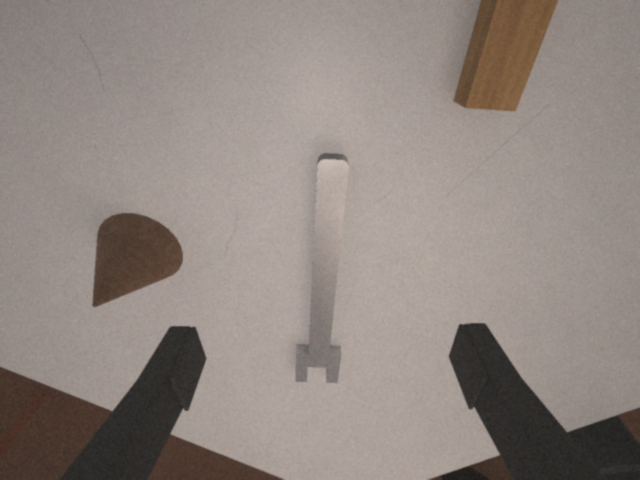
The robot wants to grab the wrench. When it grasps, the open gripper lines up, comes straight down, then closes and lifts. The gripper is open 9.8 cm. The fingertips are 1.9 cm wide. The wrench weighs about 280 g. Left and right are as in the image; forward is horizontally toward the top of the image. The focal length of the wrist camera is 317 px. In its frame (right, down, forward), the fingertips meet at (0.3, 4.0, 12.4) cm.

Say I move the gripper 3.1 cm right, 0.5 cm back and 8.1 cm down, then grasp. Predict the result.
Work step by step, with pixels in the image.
Open fingertips: (296, 240) and (457, 238)
Their height above the table: 0.6 cm
Way in: clear.
The fingers overlap it by 0.4 cm from their tips.
Width at the pads: 2.2 cm
Once gripped, the pads press on it head-on.
Weight: about 280 g
Center of mass: (322, 303), 5.6 cm horizontally from the middle of where it's gripped
The pads can hold that.
Answer: It's held firmly, and lifts cleanly.
